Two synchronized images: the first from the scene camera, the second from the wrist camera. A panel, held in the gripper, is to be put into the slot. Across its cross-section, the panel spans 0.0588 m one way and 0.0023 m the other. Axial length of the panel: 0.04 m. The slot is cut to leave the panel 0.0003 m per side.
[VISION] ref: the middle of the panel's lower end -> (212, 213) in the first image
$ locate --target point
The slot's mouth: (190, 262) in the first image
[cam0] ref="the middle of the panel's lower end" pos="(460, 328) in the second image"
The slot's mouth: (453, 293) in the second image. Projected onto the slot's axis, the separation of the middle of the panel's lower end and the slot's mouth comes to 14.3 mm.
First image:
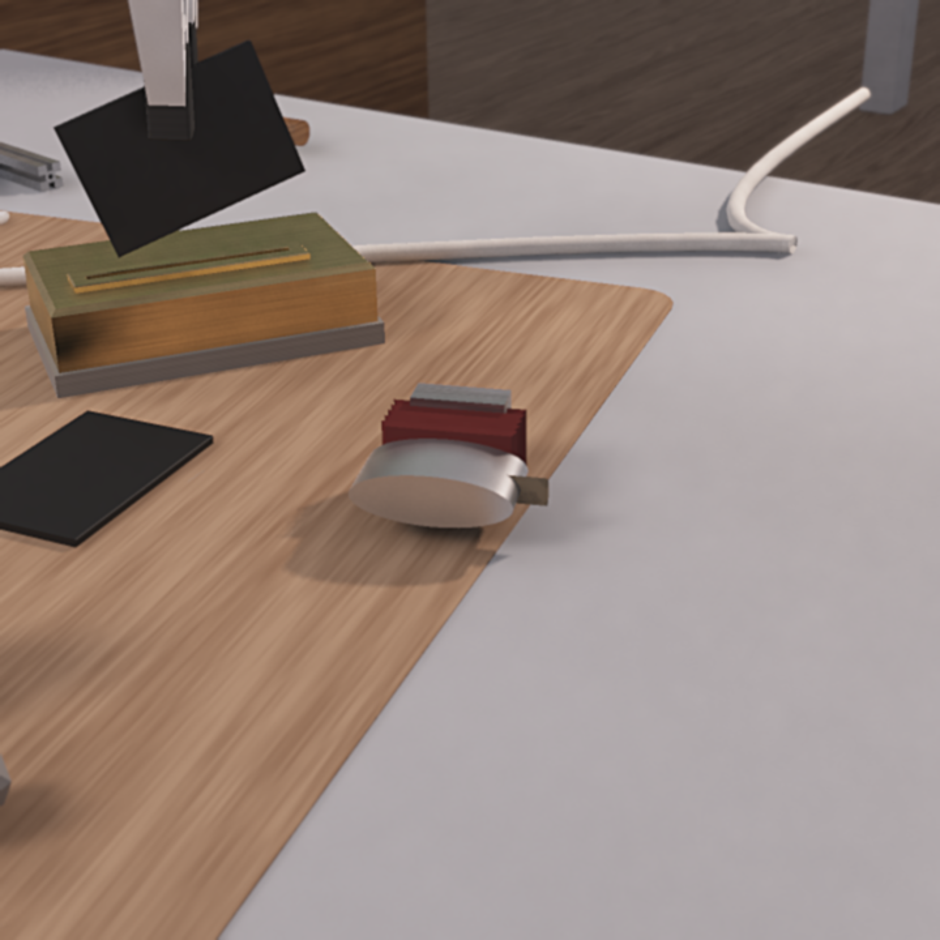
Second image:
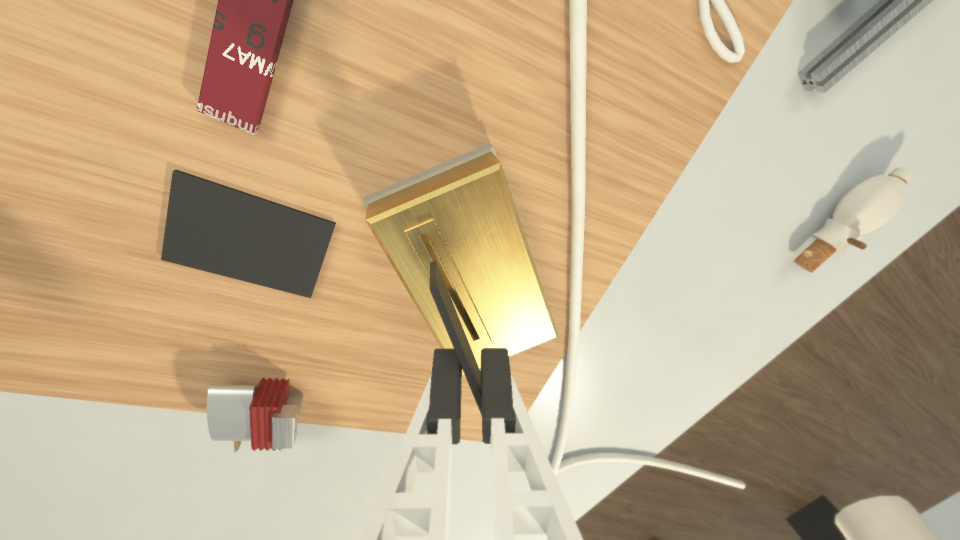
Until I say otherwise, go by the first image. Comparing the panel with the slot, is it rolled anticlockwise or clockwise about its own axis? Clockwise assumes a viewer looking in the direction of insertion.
clockwise
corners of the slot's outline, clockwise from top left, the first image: (85, 275), (287, 246), (290, 249), (87, 279)
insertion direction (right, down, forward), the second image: [-0.18, -0.50, 0.84]
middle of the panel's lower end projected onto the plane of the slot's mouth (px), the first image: (216, 261)
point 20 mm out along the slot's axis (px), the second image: (459, 322)
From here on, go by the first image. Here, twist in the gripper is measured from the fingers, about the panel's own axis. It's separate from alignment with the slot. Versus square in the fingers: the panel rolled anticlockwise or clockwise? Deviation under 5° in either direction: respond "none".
anticlockwise
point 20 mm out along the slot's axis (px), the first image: (183, 195)
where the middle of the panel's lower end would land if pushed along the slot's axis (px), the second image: (455, 307)
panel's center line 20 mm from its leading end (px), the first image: (183, 150)
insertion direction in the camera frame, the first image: [0.01, 0.89, 0.46]
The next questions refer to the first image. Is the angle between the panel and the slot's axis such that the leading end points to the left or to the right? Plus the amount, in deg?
right, 19°
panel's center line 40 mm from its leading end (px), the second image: (469, 375)
